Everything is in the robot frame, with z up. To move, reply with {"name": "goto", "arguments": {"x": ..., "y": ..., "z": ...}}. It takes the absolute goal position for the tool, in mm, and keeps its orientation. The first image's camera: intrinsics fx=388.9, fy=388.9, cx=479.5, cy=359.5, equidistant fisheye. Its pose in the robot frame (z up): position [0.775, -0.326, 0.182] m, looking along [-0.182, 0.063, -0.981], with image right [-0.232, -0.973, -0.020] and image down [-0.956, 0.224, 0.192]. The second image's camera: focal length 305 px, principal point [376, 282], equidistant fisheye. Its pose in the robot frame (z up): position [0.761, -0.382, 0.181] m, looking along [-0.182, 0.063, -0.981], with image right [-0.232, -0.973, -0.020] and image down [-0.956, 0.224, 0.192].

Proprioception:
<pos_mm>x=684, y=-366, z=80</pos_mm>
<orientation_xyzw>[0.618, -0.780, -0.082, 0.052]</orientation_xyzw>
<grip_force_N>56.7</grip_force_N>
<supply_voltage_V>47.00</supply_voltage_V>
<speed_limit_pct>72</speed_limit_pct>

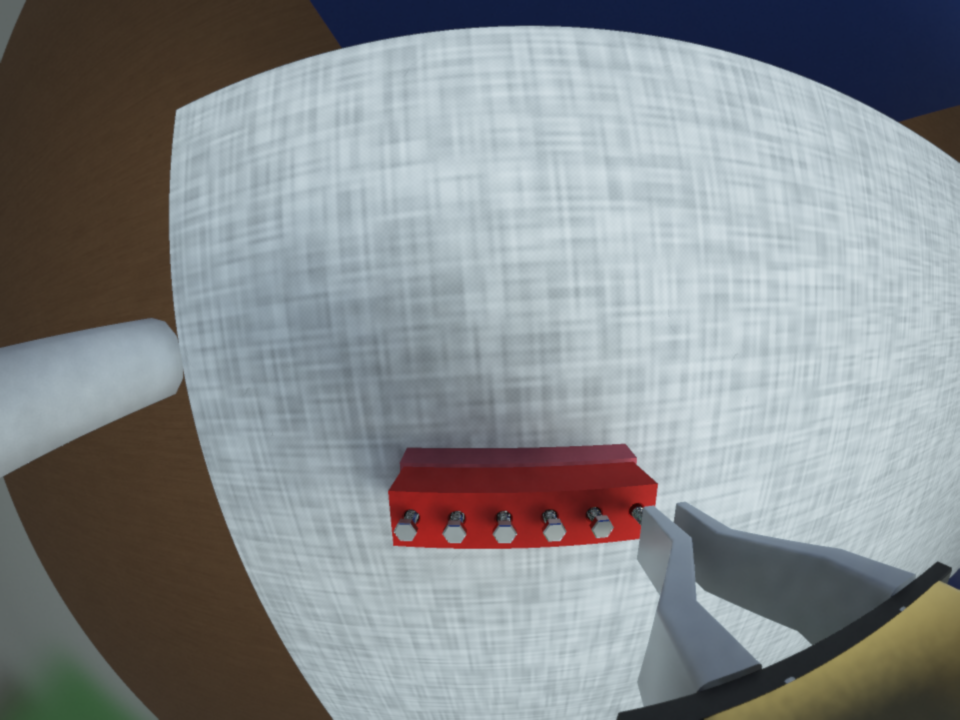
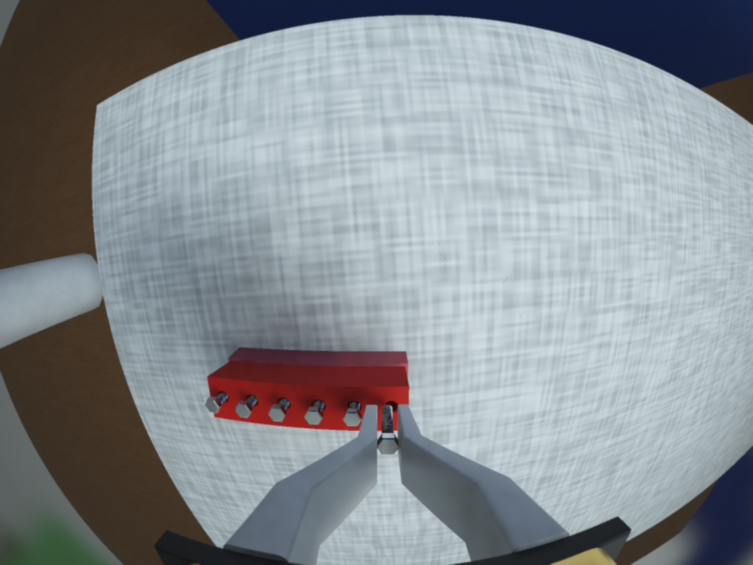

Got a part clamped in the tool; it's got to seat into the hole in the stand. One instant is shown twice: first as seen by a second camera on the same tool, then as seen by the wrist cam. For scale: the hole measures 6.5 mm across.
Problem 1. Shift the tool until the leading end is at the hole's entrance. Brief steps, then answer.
Now at x=684, y=-366, z=80
Move by x=-4, y=-1, z=-6
x: 684 - 4 = 680
y: -366 - 1 = -367
z: 80 - 6 = 74
Answer: {"name": "goto", "arguments": {"x": 680, "y": -367, "z": 74}}
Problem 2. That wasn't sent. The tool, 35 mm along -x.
{"name": "goto", "arguments": {"x": 649, "y": -366, "z": 80}}
